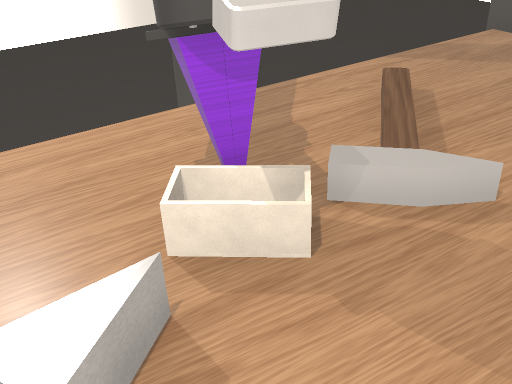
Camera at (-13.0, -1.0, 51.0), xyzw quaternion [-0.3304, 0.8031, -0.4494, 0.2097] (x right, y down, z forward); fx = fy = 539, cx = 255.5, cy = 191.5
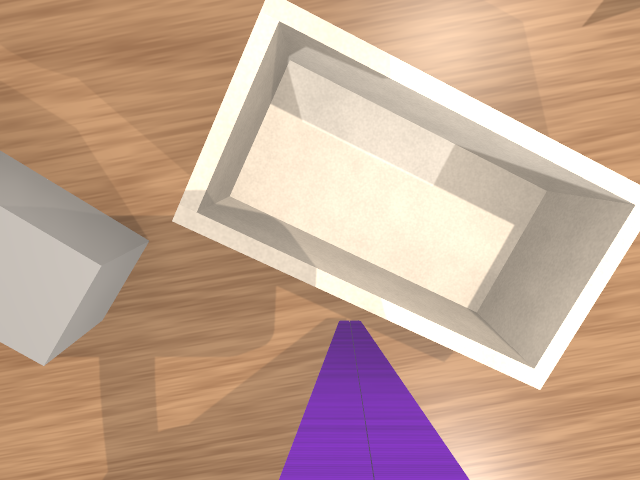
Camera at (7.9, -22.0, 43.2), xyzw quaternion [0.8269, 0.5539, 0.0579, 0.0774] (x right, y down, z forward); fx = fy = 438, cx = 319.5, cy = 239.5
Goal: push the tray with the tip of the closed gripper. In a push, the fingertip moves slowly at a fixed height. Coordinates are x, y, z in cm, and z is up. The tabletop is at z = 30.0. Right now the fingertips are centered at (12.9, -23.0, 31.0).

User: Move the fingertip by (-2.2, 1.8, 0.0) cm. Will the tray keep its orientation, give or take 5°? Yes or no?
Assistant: Yes
